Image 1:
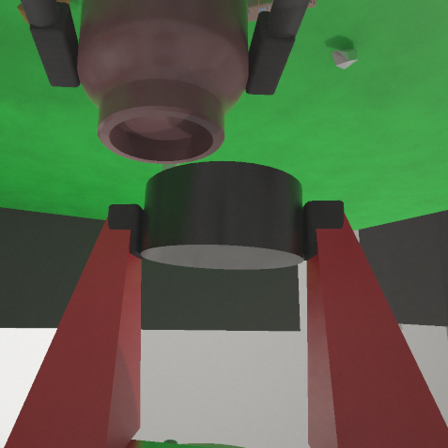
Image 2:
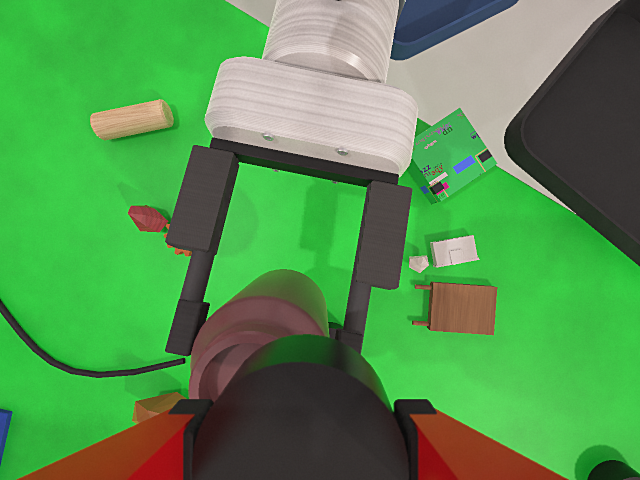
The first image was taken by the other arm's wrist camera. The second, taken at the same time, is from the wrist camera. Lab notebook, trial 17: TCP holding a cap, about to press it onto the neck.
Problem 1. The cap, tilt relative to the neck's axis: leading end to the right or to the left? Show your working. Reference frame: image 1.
Leading end at (221, 192)
20 mm back along its center line: (219, 252)
If it were straight, that would be at (221, 253)
The difference has a component of 2.0 px to the left
At about 3.17 px/mm, that's 2.0 / 3.17 = 0.6 mm
Its tail end leans asin(0.6 / 20) = 2° that way, so its leading end points to the right
Final answer: right
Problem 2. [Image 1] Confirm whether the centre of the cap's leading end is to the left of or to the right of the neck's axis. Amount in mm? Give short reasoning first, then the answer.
Leading end at (221, 192), neck at (161, 141)
Gap along the axis ≈ 20.4 mm
Pushed straight on, it lands at (221, 134)
Its miss has a component of 60.1 px to the right
Scale that way ≈ 2.88 px/mm
Offset = 60.1 / 2.88 = 20.9 mm
Final answer: right, 20.9 mm
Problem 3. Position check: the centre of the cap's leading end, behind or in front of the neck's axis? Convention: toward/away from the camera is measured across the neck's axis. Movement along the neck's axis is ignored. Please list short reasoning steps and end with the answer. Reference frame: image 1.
Image 1: leading end at (221, 192), neck at (161, 141)
Image 2: leading end at (306, 417), neck at (249, 392)
Let g be the gap along the axis, d the offset away from image 1's camera, and s the offset to the right in image 1
s ≈ 20.9 mm
In image 1 it looks 15.2 mm out along the axis: 0.91 g + 0.42 d - 0.04 s = 15.2
In image 2 it looks 0.2 mm out along the axis: 0.5 g + 0.83 d - 0.24 s = 0.2
Solving: g = 20.4 mm, d = -6.0 mm
Final answer: in front
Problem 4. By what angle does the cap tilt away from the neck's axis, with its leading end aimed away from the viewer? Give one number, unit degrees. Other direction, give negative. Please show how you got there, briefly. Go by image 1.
If it were straight, the cap would be seen about 73° from end-on
It's seen about 71° from end-on
Its tail end leans 73 - 71 = 2° toward the viewer, so its leading end points away from the viewer
Final answer: 2
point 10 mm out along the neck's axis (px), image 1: (160, 168)
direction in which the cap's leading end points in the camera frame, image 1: [0.06, -0.98, 0.21]
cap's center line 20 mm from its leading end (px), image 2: (300, 463)
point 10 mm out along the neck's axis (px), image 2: (242, 408)
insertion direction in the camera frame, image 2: [0.00, -0.04, 1.00]
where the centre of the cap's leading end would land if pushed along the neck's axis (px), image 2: (308, 383)
